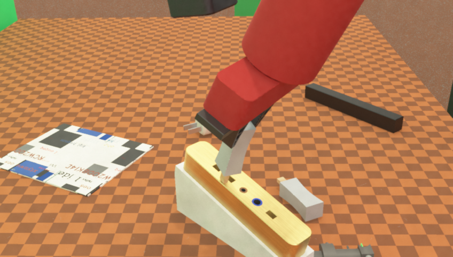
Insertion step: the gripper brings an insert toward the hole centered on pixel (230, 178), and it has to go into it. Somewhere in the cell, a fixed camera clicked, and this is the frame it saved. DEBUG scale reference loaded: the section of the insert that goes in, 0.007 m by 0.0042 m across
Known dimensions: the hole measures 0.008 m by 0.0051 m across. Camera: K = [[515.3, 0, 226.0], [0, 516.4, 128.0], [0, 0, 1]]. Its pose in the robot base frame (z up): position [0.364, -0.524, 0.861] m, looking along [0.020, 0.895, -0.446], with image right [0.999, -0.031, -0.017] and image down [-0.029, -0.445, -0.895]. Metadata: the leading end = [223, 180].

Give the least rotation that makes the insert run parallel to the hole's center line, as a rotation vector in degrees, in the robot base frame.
[-1, -4, -1]
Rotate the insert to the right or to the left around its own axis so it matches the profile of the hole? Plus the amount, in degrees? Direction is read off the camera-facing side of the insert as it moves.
Can't tell exactly from this view: probably between 6° left and 36° right. A closer look or another angle would help.
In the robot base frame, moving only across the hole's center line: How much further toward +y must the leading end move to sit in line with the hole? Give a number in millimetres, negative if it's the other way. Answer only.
3.6
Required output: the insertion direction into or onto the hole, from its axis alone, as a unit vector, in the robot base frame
[-0.16, 0.19, -0.97]
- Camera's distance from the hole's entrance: 44.4 cm
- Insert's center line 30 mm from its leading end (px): [231, 154]
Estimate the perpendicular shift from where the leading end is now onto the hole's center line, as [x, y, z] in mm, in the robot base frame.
[6.0, 3.6, -0.3]
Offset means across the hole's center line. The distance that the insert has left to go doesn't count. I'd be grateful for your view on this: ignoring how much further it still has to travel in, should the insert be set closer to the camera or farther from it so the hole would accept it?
farther
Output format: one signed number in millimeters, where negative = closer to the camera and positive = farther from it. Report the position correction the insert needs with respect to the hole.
4.5
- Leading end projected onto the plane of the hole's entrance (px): [223, 180]
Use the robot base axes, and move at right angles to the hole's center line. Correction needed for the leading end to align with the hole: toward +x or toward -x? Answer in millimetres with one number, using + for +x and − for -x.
6.0
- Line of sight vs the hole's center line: 48°
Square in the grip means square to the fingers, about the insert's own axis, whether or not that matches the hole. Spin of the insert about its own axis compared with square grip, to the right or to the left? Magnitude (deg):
Hard to tell from this view: somewhere between 40° left and 3° right. A closer look or another angle would help.
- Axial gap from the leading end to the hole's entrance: 0.4 mm
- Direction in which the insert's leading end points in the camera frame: [-0.23, 0.77, 0.60]
